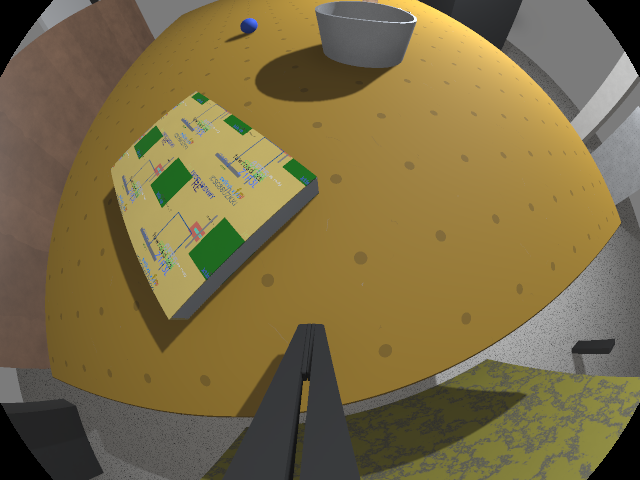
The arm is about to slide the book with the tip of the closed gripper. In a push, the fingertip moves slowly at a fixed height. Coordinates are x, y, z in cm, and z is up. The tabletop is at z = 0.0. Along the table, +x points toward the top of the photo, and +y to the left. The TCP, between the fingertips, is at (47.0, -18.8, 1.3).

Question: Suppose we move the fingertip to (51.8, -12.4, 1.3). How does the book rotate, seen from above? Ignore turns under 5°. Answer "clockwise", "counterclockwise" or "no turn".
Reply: no turn

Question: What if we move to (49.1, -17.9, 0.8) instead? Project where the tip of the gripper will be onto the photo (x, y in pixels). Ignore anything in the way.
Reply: (296, 289)

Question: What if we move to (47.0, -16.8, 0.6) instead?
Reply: (278, 325)
